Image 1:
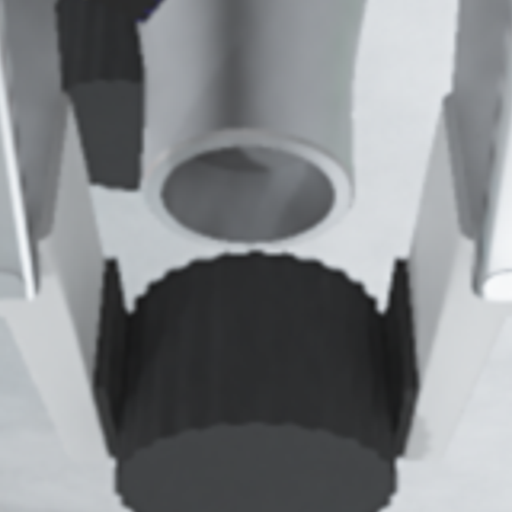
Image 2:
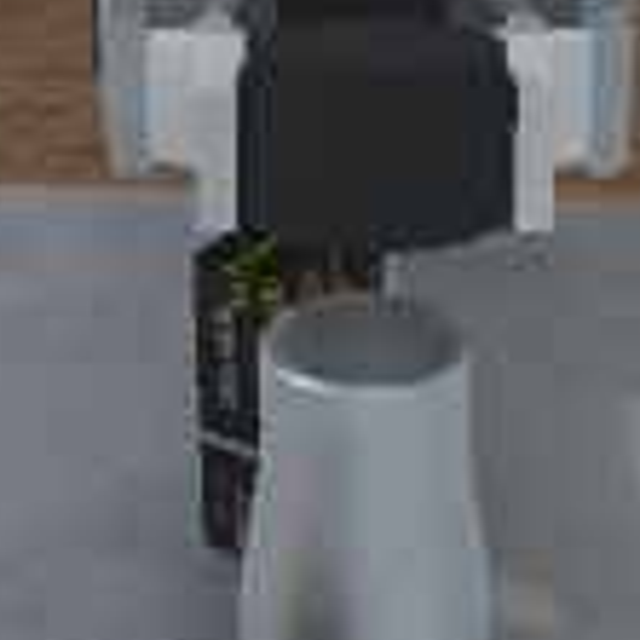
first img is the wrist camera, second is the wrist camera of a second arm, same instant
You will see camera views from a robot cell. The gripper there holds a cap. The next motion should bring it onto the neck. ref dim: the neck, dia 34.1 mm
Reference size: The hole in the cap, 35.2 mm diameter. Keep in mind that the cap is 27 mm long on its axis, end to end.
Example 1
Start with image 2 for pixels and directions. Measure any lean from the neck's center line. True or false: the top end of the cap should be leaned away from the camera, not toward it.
False
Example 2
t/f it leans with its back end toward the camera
false
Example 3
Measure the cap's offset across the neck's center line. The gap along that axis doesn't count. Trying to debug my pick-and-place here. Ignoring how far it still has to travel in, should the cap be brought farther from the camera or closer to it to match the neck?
Farther
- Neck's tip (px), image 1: [248, 198]
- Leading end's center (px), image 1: [255, 331]
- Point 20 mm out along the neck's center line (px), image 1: [246, 310]
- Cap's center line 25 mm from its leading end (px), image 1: [255, 479]
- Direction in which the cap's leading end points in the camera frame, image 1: [0.00, -0.85, 0.52]
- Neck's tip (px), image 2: [365, 338]
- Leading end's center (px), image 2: [375, 215]
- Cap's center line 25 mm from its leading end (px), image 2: [376, 55]
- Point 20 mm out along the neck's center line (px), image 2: [365, 224]
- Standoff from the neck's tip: 22.5 mm
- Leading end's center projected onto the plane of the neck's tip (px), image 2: [374, 344]
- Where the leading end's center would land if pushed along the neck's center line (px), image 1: [257, 206]
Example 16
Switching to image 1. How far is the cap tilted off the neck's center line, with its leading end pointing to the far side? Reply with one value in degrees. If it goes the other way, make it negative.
9
